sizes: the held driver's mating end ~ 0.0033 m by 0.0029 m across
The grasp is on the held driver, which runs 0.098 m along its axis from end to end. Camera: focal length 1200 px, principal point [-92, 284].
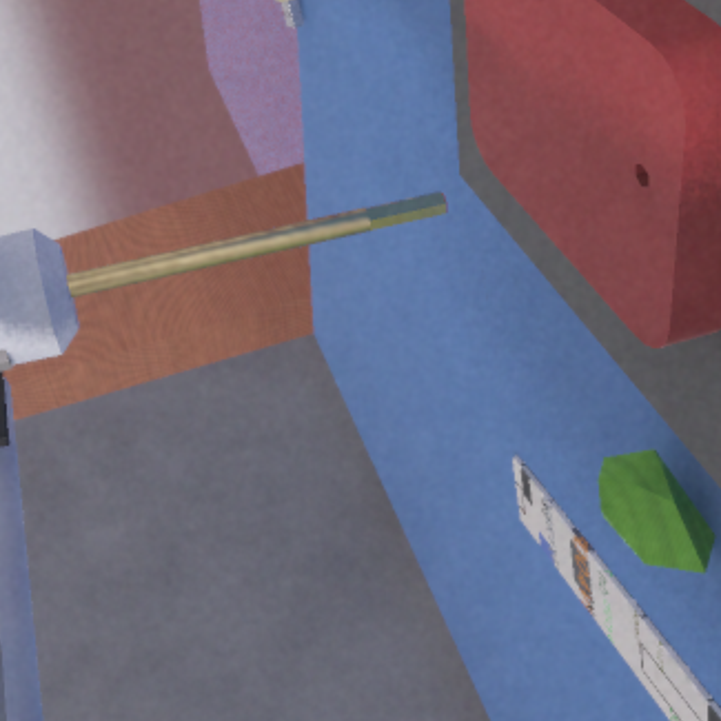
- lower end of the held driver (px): [443, 202]
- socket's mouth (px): [642, 175]
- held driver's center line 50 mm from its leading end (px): [74, 285]
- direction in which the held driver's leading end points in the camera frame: [0.96, -0.22, -0.17]
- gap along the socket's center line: 27 mm
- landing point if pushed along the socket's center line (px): [655, 138]
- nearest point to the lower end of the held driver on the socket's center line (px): [438, 236]
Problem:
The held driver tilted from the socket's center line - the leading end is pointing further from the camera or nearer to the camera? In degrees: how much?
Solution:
nearer, 2°
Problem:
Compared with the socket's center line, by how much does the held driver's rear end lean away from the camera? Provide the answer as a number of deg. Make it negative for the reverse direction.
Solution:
2
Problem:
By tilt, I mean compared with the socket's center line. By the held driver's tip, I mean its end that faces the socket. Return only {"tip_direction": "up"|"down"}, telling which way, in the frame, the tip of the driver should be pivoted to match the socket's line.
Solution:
{"tip_direction": "up"}
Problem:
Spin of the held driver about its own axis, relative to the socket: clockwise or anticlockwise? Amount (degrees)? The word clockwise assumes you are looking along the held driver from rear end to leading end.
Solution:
Unclear from this view: probably between 18° clockwise and 24° anticlockwise. A closer look or another angle would help.
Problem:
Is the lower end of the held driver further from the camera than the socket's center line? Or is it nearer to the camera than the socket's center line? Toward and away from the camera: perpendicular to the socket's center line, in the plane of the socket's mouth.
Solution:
nearer
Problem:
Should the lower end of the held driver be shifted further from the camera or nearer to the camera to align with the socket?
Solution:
further
